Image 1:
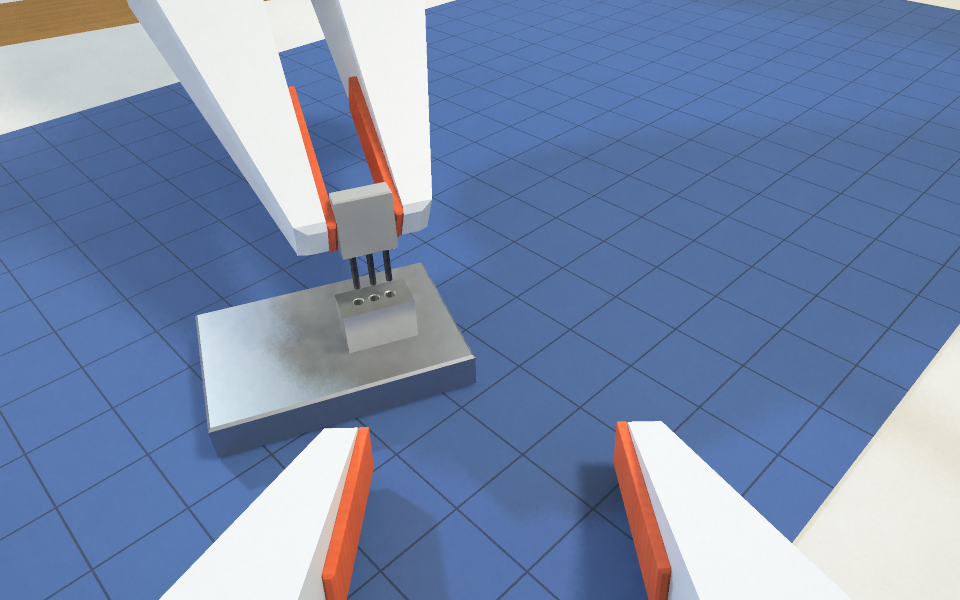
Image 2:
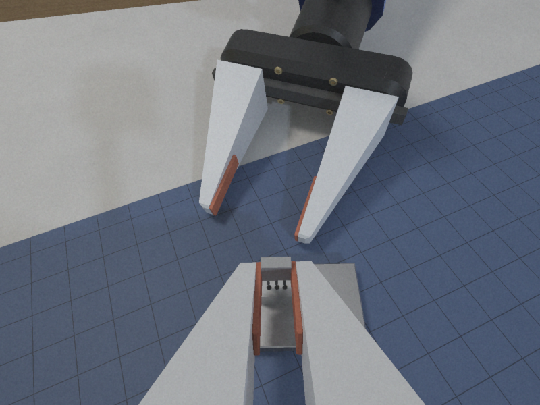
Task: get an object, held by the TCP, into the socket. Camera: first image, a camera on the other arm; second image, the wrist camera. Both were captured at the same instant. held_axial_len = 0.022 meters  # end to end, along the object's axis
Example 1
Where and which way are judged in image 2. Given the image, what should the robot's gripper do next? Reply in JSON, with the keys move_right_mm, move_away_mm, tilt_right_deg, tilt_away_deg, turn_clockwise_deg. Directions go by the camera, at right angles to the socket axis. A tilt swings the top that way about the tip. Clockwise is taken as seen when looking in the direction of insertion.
{"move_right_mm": 0.2, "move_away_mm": -0.1, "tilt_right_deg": 0, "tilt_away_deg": 0, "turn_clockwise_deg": 0}
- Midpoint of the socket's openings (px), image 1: (374, 297)
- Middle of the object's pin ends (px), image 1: (373, 283)
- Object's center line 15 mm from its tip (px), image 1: (364, 223)
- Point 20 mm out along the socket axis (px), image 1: (362, 218)
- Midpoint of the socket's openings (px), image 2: (277, 287)
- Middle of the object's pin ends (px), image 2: (276, 283)
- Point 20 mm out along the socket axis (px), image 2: (276, 268)
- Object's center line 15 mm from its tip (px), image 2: (276, 269)
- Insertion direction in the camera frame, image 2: [0.02, 0.57, 0.82]
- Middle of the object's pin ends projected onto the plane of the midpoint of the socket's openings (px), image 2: (276, 286)
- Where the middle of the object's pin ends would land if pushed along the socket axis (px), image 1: (375, 297)
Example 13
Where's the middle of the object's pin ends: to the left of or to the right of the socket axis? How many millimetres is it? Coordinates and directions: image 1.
Right, 0.2 mm
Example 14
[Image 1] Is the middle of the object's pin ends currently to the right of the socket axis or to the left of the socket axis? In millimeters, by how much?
Right, 0.2 mm
